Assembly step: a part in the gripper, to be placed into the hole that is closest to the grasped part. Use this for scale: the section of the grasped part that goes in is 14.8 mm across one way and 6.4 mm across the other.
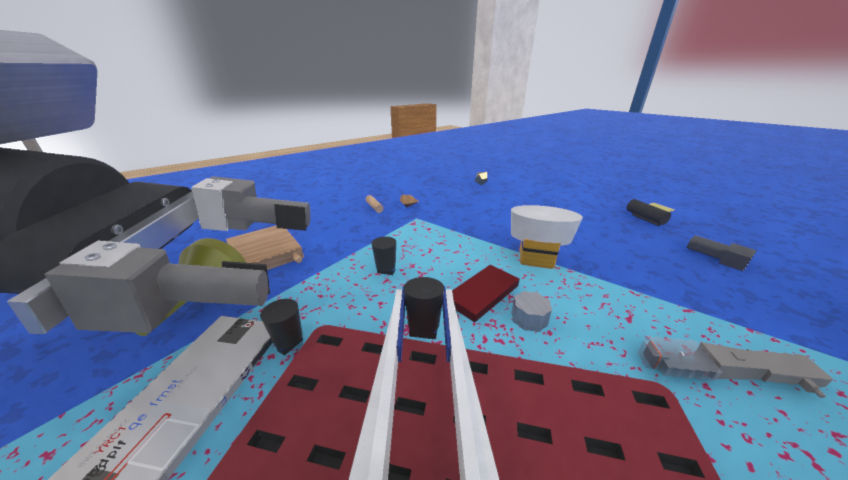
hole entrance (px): (423, 357)
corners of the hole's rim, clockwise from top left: (411, 350), (436, 355), (434, 364), (408, 359)
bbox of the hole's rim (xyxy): [408, 350, 436, 364]
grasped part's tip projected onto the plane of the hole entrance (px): (423, 354)

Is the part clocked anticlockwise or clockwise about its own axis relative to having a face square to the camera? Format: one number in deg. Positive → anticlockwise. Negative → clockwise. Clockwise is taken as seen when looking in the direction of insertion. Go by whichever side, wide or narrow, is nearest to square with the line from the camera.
-8

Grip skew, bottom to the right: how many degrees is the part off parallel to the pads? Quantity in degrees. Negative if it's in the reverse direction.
-1
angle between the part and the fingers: 96°
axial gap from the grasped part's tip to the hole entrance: 16.4 mm
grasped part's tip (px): (423, 334)

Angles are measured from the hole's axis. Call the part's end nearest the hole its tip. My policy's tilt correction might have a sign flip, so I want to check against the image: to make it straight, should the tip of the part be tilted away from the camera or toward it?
The tip should be tilted away from the camera.

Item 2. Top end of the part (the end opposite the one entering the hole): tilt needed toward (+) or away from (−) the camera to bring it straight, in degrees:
6°

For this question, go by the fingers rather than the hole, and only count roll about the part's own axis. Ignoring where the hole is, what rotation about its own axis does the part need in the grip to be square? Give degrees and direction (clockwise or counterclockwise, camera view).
9° counterclockwise

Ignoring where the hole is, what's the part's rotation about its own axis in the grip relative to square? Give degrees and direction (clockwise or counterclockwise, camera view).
9° clockwise
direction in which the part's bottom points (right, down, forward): [-0.01, 0.92, 0.40]

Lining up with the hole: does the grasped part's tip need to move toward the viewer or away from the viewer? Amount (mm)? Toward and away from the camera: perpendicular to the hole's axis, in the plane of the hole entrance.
2.0 mm toward

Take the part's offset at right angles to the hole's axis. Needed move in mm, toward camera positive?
2.0 mm
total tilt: 6°
